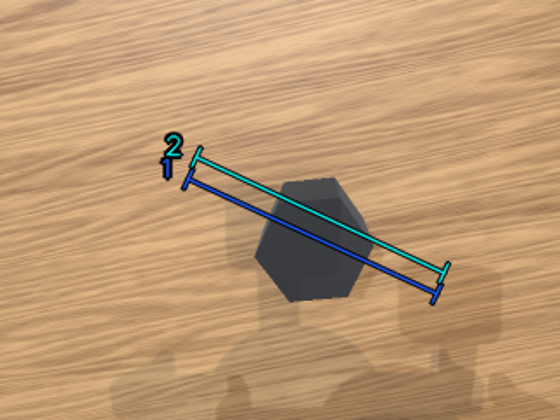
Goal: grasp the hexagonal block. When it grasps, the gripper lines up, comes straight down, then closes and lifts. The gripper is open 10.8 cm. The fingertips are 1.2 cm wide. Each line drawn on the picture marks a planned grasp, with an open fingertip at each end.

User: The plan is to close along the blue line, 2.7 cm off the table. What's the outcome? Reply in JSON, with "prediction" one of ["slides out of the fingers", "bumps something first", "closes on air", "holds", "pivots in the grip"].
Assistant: {"prediction": "holds"}
